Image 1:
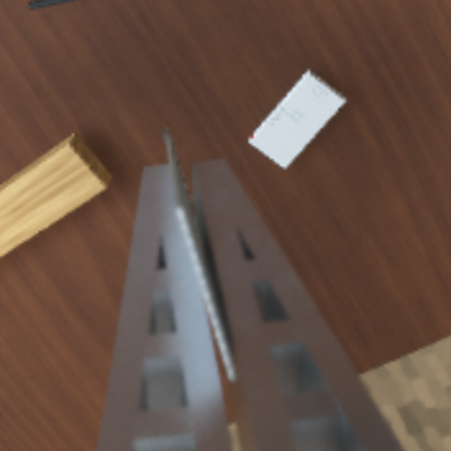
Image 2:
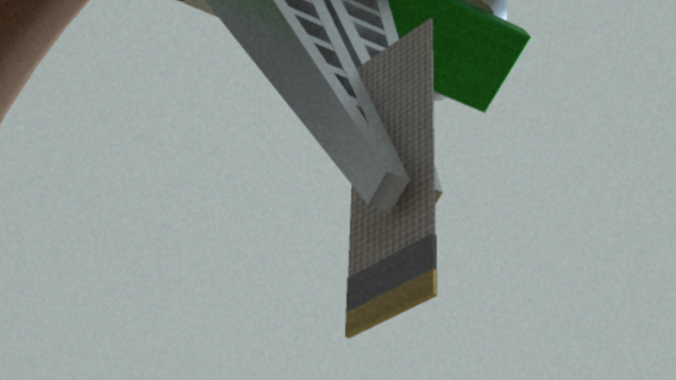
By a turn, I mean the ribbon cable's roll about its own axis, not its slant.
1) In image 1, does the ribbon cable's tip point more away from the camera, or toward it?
Away

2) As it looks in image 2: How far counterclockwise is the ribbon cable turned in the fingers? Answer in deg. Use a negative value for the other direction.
-12.9

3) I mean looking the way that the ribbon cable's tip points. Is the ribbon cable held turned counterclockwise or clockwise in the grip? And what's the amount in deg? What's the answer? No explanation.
Counterclockwise, 12.9 degrees
